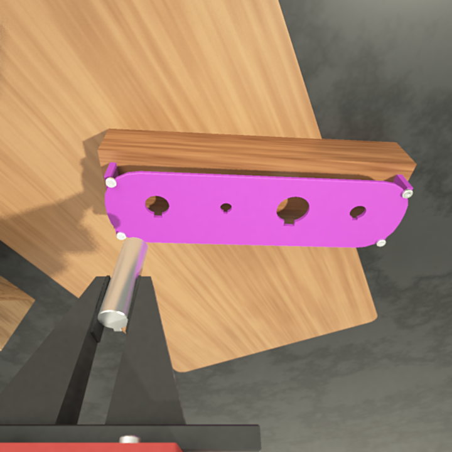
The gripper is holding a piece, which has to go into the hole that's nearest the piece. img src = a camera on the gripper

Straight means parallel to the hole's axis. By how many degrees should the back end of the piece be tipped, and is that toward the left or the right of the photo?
2.2°, toward the right.
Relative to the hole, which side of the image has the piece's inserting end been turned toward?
Right
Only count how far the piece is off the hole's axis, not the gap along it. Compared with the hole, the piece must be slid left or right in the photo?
Right
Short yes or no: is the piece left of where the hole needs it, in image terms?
Yes
